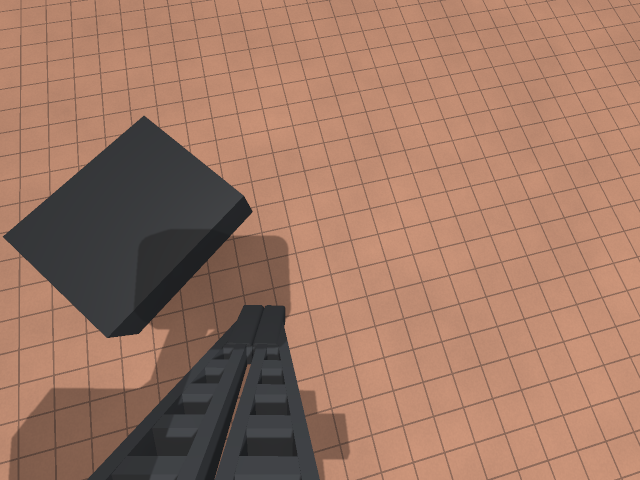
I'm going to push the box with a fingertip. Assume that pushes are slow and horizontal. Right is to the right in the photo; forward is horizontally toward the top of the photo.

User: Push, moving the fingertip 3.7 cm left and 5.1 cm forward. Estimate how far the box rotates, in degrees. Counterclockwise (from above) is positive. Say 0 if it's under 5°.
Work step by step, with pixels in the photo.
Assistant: The push goes from (264, 313) to (188, 197).
In the photo, it goes mostly up.
The center of mass is at (141, 222).
The push's line passes right of the center of mass.
Pushing up, right of the center of mass, turns it counterclockwise.
Answer: 28
